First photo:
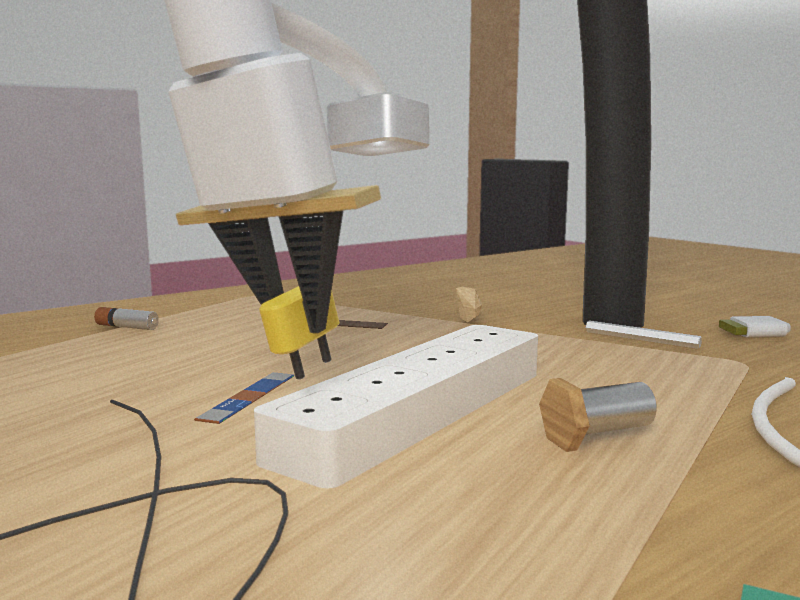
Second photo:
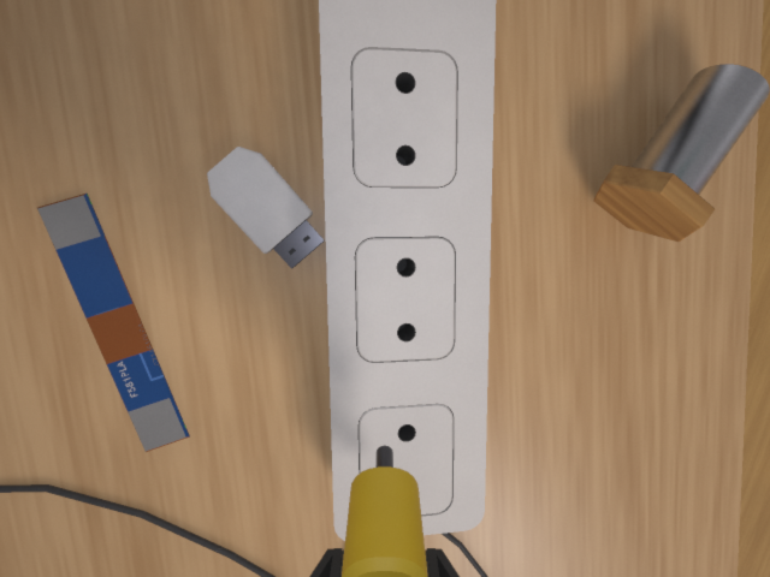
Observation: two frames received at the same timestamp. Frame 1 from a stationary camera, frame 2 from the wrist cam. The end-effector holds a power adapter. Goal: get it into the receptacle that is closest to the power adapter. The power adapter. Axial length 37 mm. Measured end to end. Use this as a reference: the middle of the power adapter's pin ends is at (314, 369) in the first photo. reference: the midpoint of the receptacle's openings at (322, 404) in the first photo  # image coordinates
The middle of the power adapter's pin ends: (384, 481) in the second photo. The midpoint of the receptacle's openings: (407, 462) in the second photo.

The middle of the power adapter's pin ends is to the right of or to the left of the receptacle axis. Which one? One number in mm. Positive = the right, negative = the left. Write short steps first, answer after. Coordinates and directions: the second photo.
Tip at (384, 481), receptacle at (407, 462)
Gap along the axis ≈ 14.1 mm
Pushed straight in, it lands at (378, 451)
Its miss has a component of 24.6 px to the left
Scale that way ≈ 3.33 px/mm
Offset = 24.6 / 3.33 = 7.4 mm
=> -7.4

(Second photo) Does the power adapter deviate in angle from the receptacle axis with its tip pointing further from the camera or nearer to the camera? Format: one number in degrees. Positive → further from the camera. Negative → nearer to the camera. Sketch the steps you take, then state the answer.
If it were straight, the power adapter would be seen about 35° from end-on
It's seen about 44° from end-on
Its rear end leans 44 - 35 = 9° further from the camera, so its tip points nearer to the camera
=> -9

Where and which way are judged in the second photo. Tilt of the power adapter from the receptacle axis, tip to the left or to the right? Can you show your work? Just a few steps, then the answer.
Tip at (384, 481)
20 mm back along its center line: (384, 553)
If it were straight, that would be at (396, 539)
The difference has a component of 15.0 px to the left
At about 4.71 px/mm, that's 15.0 / 4.71 = 3.2 mm
Its rear end leans asin(3.2 / 20) = 9° that way, so its tip points to the right
=> right

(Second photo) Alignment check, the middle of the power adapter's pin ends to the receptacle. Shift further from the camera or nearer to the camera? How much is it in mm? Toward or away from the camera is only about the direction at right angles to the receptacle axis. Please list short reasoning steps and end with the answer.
The second photo: tip at (384, 481), receptacle at (407, 462)
The first photo: tip at (314, 369), receptacle at (322, 404)
Let g be the gap along the axis, d the offset away from the second photo's camera, and s the offset to the right in the second photo
s ≈ -7.4 mm
In the second photo it looks 2.4 mm out along the axis: 0.55 g + 0.84 d + 0.04 s = 2.4
In the first photo it looks 16.2 mm out along the axis: 0.94 g - 0.29 d - 0.16 s = 16.2
Solving: g = 14.1 mm, d = -6.0 mm
=> further, 6.0 mm
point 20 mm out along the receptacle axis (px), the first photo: (321, 362)
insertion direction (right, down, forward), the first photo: [0.00, 0.98, 0.21]
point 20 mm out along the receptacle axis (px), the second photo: (421, 508)
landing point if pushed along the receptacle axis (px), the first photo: (314, 398)

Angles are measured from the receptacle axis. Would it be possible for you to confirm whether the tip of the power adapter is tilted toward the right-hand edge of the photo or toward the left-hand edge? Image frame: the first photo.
It is tilted toward the right-hand edge.

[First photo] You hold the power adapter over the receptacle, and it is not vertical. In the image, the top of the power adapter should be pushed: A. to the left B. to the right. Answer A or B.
B
